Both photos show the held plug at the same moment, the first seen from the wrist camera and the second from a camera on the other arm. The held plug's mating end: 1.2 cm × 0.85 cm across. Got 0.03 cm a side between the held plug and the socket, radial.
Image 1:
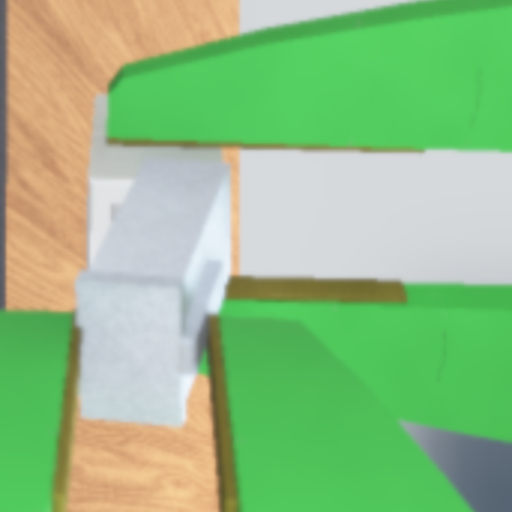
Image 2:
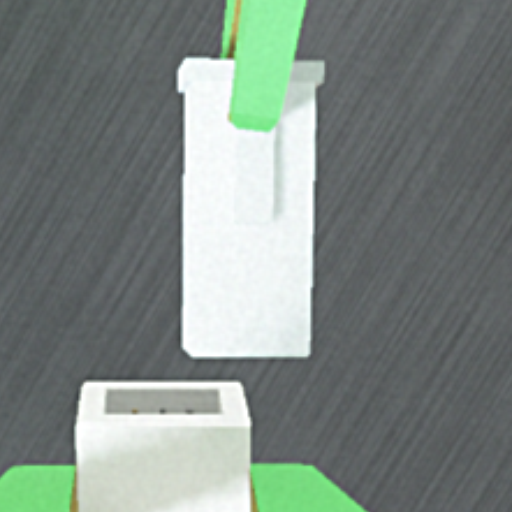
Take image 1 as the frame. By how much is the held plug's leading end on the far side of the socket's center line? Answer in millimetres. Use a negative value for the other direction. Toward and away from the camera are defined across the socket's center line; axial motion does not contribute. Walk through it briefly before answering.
Image 1: tip at [188, 214], socket at [153, 258]
Image 2: tip at [244, 353], socket at [162, 400]
Let g be the gap along the axis, d the offset away from image 1's camera, and s the offset to the right in image 1
s ≈ 3.7 mm
In image 1 it looks -4.5 mm out along the axis: 0.46 g + 0.89 d - 0.02 s = -4.5
In image 2 it looks 4.9 mm out along the axis: 0.95 g - 0.02 d - 0.31 s = 4.9
Solving: g = 6.2 mm, d = -8.2 mm
So: -8.2
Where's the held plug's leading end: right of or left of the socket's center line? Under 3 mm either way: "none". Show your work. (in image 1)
Tip at [188, 214], socket at [153, 258]
Gap along the axis ≈ 6.2 mm
Pushed straight in, it lands at [187, 187]
Its miss has a component of 35.2 px right
Scale that way ≈ 9.53 px/mm
Offset = 35.2 / 9.53 = 3.7 mm
So: Right
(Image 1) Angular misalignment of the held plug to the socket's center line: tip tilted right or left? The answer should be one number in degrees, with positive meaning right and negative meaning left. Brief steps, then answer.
Tip at [188, 214]
20 mm back along its center line: [149, 306]
If it were straight, that would be at [192, 311]
The difference has a component of 42.5 px left
At about 11.14 px/mm, that's 42.5 / 11.14 = 3.8 mm
Its back end leans asin(3.8 / 20) = 11° that way, so its tip points right
So: +11
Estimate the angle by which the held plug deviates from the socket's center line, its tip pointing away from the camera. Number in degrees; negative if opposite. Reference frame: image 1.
+1
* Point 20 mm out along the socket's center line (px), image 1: [152, 355]
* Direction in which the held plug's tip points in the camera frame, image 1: [0.21, -0.43, 0.88]
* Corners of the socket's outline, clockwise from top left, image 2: [105, 388], [219, 388], [223, 414], [102, 414]
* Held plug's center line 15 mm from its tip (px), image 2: [246, 206]
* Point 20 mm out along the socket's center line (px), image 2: [162, 214]
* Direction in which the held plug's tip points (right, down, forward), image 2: [-0.01, 0.99, 0.13]
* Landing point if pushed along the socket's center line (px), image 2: [243, 410]
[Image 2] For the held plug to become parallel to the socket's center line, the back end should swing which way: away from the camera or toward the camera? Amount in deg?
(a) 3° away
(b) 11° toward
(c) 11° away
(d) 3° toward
b
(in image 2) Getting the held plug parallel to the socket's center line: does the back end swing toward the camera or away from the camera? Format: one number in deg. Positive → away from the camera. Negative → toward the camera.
-11
